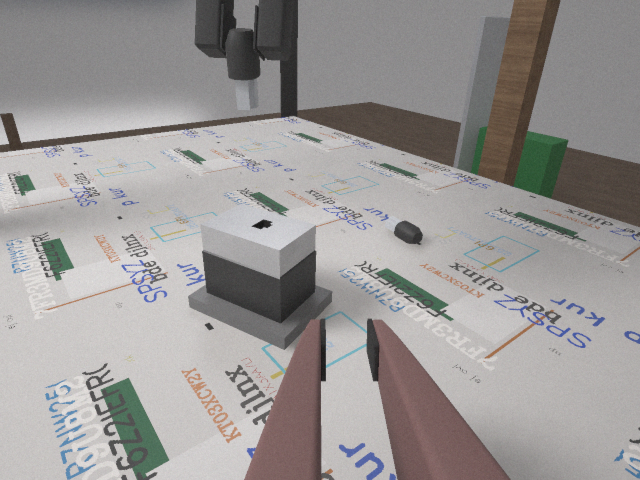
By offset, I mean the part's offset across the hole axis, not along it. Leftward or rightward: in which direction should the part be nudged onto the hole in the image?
Rightward
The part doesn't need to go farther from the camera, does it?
Yes, it does.
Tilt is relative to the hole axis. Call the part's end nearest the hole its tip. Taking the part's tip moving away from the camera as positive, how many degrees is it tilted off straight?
5°
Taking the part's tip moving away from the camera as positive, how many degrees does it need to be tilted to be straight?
-5°
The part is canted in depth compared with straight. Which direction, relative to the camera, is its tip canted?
Away from the camera
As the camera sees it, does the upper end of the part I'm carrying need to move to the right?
Yes
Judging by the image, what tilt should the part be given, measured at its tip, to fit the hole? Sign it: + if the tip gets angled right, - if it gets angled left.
-2°
